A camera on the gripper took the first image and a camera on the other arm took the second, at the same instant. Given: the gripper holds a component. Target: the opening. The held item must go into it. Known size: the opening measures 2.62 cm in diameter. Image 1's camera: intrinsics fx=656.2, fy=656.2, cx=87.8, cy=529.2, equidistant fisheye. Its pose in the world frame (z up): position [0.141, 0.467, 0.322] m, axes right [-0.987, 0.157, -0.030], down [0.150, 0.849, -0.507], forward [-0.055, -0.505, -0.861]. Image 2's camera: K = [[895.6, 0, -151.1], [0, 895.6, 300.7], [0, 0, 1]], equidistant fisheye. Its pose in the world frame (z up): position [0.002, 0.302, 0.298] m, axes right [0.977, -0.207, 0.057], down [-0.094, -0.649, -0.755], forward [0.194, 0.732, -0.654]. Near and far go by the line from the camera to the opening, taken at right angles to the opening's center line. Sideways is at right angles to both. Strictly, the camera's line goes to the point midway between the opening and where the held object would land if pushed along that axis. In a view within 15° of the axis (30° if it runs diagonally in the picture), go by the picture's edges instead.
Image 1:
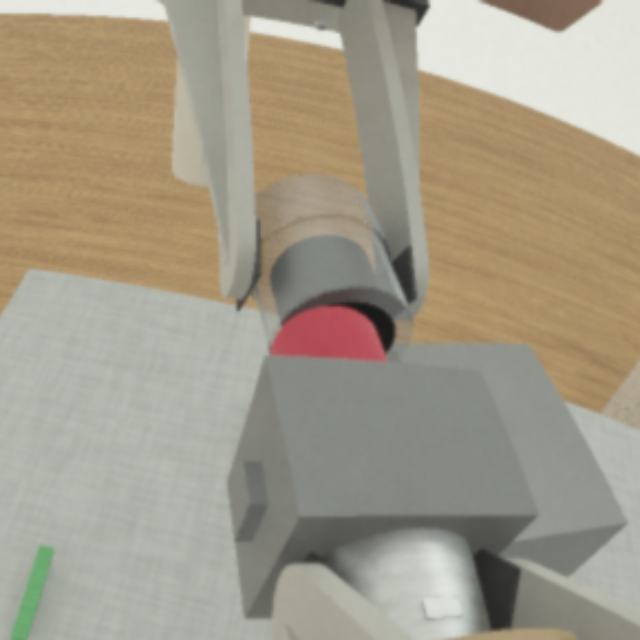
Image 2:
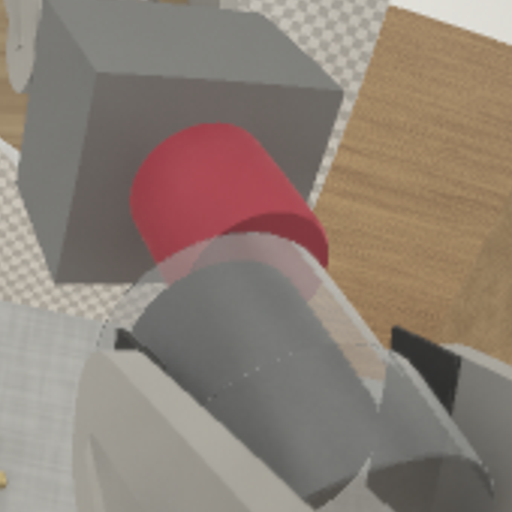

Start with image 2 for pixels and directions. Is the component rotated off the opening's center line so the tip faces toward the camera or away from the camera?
away
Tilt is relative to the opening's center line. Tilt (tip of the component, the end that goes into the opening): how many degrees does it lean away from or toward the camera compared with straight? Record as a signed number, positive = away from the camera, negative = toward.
3°
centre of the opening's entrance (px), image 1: (342, 341)
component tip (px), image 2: (257, 279)
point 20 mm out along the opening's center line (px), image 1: (362, 412)
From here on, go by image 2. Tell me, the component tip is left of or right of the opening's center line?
right
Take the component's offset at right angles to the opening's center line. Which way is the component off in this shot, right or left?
It's off to the right.
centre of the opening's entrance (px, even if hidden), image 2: (215, 342)
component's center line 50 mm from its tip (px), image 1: (381, 556)
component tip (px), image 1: (322, 345)
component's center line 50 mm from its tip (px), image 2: (144, 106)
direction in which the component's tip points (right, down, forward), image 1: [-0.01, -0.87, 0.49]
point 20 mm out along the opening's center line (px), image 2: (165, 258)
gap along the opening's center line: 0.66 cm
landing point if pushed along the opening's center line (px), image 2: (277, 308)
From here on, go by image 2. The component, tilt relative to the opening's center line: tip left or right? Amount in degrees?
left, 2 degrees
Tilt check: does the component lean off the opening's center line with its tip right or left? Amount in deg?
left, 2 degrees
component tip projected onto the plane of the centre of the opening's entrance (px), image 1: (316, 323)
